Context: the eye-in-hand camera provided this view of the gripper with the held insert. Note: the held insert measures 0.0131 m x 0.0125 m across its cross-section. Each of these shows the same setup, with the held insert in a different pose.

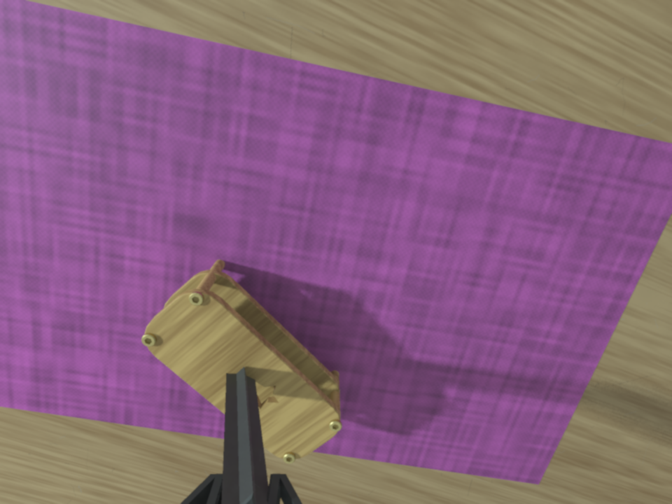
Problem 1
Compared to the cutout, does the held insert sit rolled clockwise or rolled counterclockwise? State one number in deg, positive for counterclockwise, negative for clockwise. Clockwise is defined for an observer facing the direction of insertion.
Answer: 28

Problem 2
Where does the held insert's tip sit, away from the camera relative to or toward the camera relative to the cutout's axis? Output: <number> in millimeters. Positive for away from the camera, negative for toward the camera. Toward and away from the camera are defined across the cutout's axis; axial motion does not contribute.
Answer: -6.4

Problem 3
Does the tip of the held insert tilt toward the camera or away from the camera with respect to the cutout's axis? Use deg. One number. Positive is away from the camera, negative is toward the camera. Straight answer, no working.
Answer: 16
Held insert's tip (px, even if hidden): [239, 380]

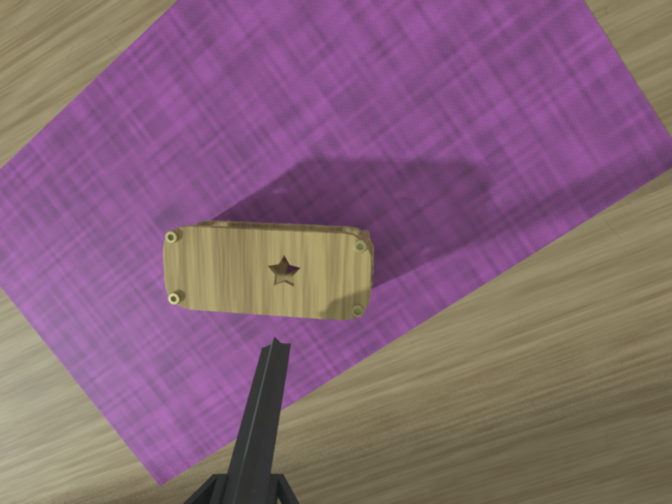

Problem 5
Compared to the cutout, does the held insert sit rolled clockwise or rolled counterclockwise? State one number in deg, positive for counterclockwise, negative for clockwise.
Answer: 10

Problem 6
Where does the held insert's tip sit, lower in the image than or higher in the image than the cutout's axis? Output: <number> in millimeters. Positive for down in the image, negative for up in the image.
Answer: 31.6

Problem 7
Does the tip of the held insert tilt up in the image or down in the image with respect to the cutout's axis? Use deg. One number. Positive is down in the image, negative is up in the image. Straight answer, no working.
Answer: -10
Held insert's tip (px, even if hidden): [277, 349]

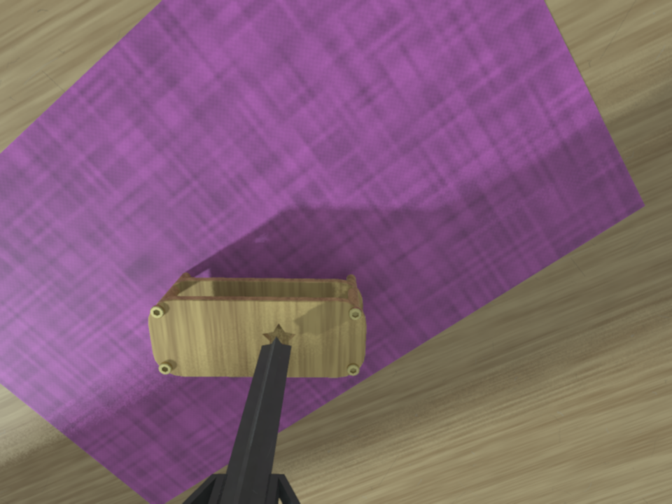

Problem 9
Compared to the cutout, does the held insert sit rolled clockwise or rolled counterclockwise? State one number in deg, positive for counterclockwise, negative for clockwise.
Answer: 0

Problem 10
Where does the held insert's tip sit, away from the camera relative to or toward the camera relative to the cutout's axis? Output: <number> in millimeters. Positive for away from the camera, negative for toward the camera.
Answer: 0.0

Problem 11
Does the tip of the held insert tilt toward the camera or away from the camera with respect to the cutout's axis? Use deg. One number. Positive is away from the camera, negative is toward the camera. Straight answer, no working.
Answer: 0
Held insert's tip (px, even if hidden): [277, 349]

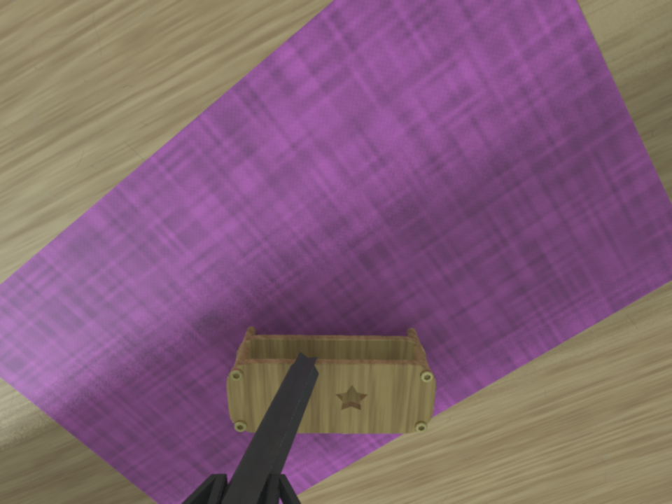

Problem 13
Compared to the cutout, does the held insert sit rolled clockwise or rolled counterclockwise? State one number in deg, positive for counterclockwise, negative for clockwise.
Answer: 24

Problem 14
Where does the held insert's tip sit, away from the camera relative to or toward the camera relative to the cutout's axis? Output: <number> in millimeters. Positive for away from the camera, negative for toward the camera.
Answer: -23.1

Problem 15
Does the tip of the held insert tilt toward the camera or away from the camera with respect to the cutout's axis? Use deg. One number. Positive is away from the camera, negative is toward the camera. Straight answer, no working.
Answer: 6
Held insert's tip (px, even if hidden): [306, 364]

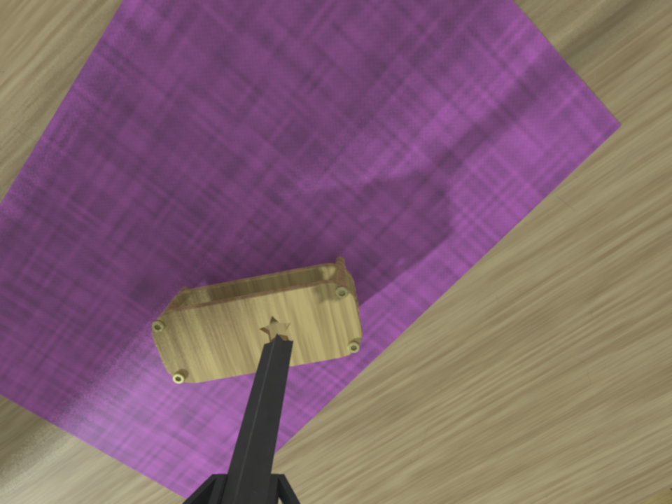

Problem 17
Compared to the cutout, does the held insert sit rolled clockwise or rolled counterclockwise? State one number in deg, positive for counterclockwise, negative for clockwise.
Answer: -4

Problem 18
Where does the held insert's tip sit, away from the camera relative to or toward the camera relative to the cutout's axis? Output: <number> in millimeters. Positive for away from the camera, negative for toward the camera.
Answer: -2.5

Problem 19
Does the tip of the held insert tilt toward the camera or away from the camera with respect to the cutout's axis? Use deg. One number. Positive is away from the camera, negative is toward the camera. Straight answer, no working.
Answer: -1
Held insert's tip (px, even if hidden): [279, 345]

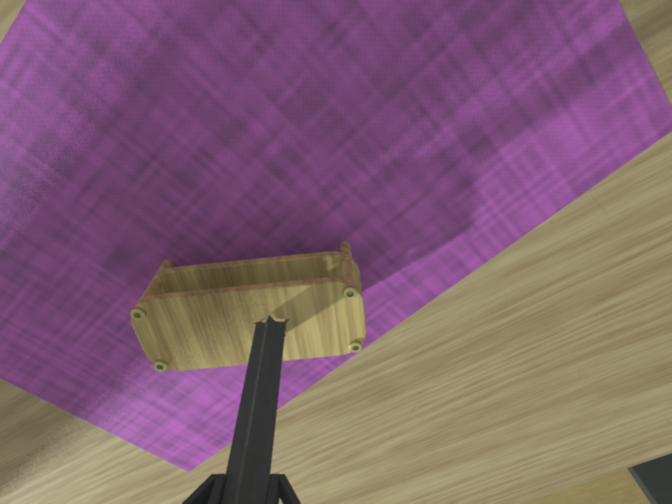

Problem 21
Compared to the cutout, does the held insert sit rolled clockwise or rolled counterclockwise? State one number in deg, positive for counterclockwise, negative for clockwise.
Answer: 0

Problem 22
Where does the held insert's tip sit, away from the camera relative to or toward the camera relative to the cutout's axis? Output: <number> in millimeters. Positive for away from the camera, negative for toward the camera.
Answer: 0.0

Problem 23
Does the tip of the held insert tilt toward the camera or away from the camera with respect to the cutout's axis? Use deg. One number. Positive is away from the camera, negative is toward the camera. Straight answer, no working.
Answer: 0
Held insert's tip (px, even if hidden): [272, 326]

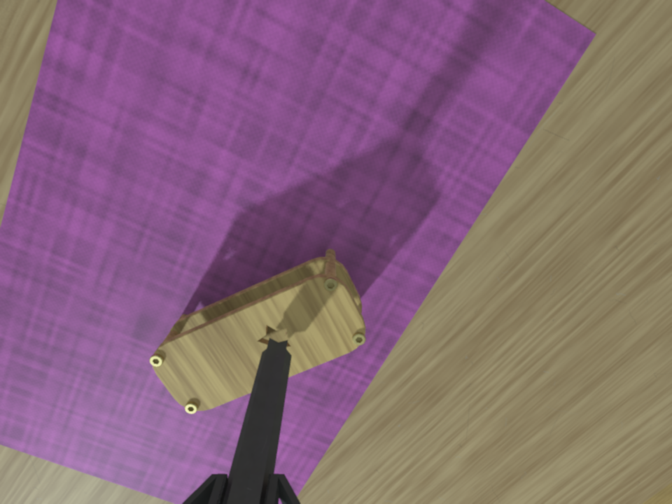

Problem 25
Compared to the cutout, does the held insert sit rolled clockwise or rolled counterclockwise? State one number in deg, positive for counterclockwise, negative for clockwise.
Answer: 2

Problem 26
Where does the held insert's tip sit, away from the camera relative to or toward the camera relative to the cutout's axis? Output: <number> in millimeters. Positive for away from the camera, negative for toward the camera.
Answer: 1.1

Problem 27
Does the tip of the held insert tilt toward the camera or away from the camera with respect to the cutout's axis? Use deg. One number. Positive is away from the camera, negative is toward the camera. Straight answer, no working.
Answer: 0
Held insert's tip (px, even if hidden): [277, 348]
